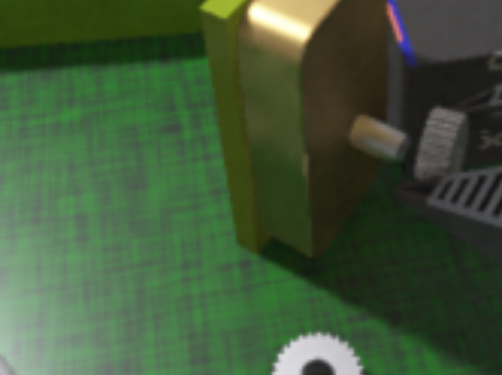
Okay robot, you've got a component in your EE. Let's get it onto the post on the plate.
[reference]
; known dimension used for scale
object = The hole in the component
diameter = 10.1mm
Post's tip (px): (408, 152)
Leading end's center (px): (427, 151)
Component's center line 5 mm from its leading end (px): (444, 155)
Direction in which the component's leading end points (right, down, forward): [-0.90, -0.17, 0.39]
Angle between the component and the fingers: 34°
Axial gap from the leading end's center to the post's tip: 5.4 mm
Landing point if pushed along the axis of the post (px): (410, 143)
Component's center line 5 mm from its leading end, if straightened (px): (443, 158)
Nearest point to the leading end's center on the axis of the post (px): (425, 160)
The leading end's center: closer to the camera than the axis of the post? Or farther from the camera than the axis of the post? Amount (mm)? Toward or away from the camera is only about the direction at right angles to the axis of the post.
Can't tell exactly from this view: somewhere between 6.0 mm closer and 8.0 mm farther. A closer look or another angle would help.
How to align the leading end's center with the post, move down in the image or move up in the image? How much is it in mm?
Down, 2.6 mm
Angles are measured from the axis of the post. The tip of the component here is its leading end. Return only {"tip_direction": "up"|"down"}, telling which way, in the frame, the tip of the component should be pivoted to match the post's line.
{"tip_direction": "up"}
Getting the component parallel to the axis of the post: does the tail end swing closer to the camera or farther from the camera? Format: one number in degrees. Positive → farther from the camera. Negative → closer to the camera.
-4
